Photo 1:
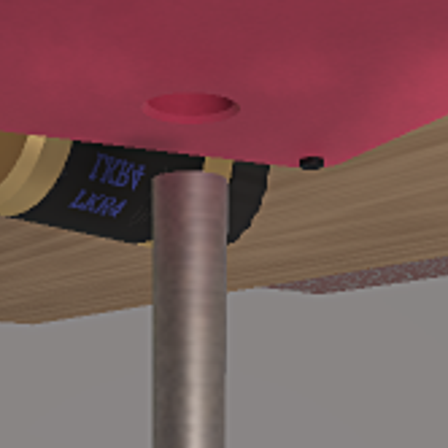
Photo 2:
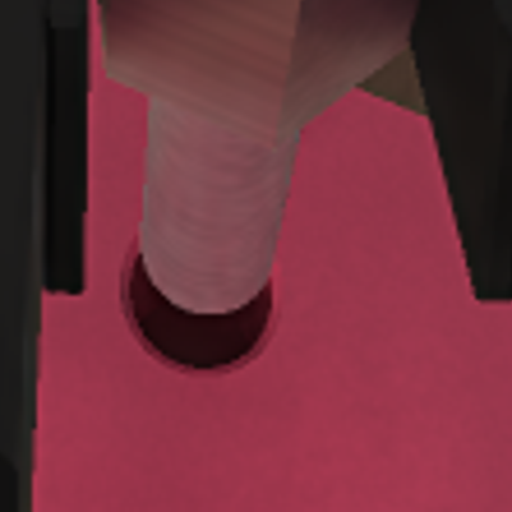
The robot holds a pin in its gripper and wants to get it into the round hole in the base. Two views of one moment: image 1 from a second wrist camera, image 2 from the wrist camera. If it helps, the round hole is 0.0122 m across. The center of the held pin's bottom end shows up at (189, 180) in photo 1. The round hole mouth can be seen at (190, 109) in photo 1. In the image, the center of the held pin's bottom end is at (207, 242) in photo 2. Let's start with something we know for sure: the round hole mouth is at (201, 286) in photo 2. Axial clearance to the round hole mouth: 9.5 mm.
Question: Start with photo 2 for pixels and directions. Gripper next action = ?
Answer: It's lined up and straight, so push it straight in.
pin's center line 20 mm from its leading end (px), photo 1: (189, 325)
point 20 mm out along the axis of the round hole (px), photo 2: (214, 197)
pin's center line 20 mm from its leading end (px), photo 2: (221, 142)
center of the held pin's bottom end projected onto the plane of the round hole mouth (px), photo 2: (201, 283)
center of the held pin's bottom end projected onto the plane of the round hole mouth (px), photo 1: (190, 109)
